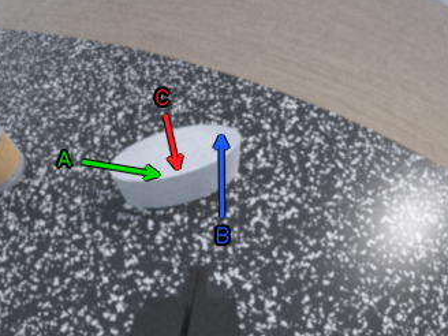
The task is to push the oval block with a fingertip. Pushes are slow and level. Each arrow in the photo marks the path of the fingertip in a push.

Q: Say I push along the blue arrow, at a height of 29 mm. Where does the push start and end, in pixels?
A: From (222, 216) to (221, 136)

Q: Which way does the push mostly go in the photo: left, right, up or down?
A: up

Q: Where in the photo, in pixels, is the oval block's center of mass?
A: (178, 167)

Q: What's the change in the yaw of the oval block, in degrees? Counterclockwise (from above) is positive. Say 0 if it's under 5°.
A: 29
